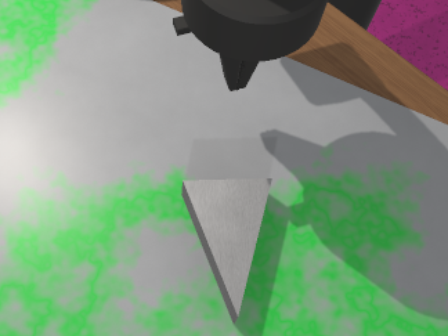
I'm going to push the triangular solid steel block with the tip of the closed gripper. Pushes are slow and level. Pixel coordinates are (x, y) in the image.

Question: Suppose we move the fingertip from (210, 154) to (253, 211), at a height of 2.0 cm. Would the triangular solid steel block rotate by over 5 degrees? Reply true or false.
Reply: true
